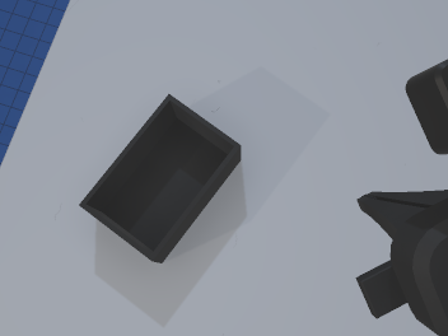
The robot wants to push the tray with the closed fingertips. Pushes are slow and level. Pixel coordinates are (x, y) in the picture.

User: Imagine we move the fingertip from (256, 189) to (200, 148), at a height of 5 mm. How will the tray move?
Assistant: It slides, and turns counterclockwise by about 25° (seen from above).
